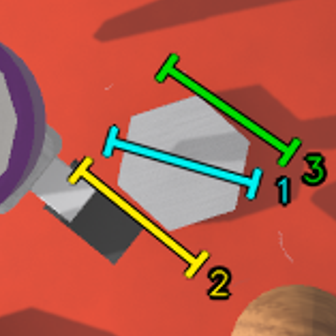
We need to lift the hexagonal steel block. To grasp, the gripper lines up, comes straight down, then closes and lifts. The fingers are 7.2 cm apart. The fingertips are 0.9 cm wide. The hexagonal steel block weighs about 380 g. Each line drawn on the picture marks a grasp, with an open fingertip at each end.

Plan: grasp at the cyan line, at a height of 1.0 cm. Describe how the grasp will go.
It's held firmly, and lifts cleanly.
